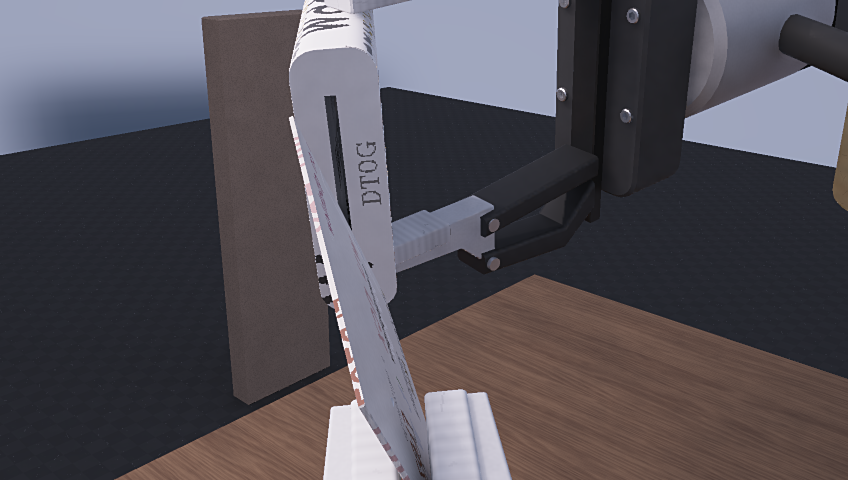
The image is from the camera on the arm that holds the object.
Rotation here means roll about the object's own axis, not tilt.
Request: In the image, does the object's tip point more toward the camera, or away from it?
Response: Away
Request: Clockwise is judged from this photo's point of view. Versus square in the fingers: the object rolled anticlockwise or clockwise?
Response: Anticlockwise
